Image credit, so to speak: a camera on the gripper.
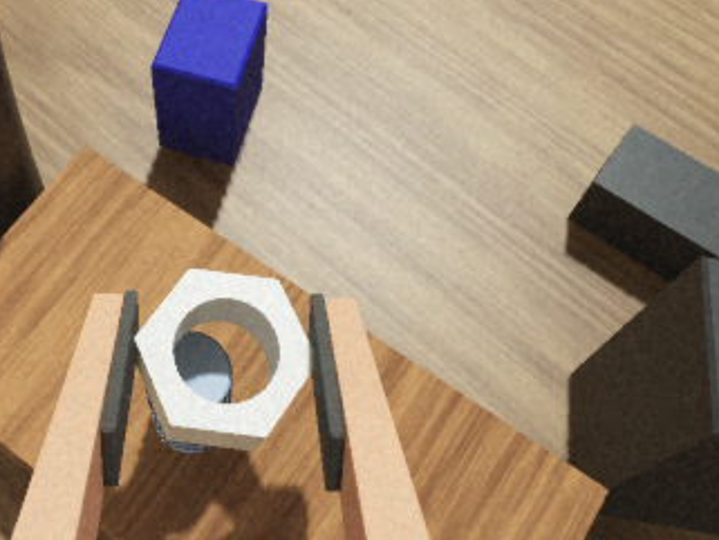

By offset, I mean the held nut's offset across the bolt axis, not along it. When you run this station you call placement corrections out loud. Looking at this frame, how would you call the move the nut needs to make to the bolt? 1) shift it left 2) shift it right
1

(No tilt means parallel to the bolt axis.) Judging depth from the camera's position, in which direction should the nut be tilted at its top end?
Away from the camera's position

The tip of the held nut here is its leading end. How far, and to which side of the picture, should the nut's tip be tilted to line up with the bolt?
5° to the right

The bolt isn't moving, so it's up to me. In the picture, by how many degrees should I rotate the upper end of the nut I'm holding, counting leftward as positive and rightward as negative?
5°
